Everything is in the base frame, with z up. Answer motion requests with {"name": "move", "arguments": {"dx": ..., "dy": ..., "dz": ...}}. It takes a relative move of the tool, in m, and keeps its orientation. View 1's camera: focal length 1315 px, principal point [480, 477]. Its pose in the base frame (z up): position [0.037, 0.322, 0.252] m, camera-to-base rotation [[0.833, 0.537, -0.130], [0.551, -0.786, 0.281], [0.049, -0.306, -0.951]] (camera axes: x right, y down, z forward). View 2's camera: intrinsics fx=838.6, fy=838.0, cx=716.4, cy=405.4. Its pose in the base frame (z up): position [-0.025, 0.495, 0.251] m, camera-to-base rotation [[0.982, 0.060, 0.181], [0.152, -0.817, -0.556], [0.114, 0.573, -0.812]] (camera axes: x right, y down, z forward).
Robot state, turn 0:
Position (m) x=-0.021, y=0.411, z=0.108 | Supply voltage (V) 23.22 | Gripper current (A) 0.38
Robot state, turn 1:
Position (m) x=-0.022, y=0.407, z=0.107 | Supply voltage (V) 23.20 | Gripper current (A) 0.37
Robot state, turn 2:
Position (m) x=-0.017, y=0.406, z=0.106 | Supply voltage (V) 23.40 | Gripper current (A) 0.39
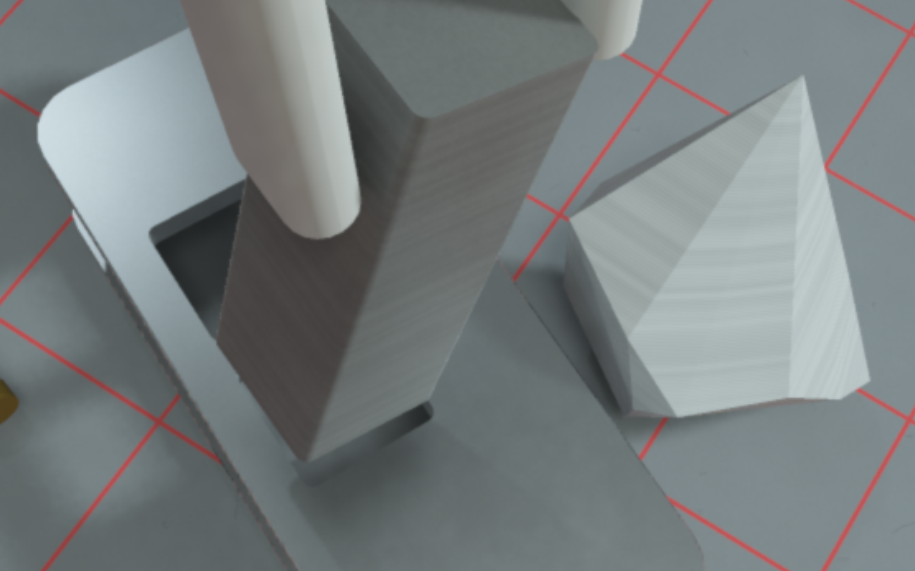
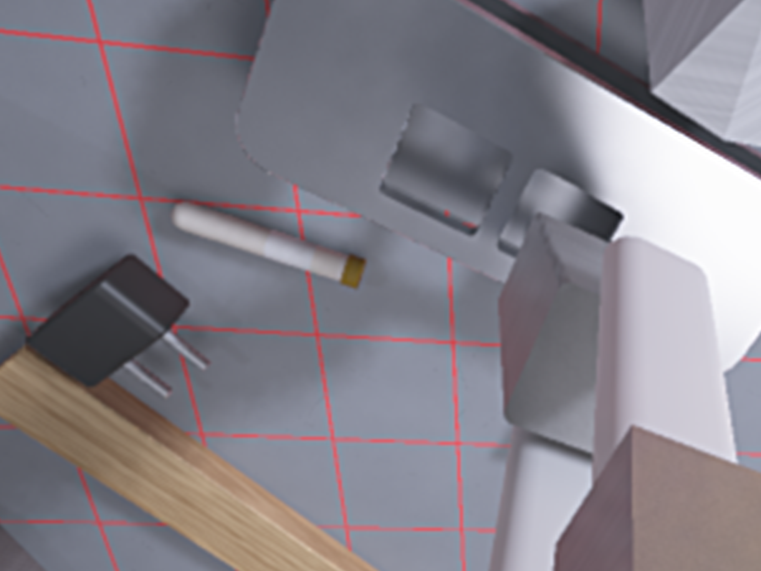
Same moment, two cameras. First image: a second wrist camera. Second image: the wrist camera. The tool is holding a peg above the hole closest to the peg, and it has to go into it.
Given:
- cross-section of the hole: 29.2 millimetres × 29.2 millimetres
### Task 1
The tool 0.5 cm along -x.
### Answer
{"name": "move", "arguments": {"dx": -0.005, "dy": 0.000, "dz": 0.000}}
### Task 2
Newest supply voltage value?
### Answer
23.40 V
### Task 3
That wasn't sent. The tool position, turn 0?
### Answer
x=-0.021, y=0.411, z=0.108
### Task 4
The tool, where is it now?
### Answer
x=-0.017, y=0.406, z=0.106
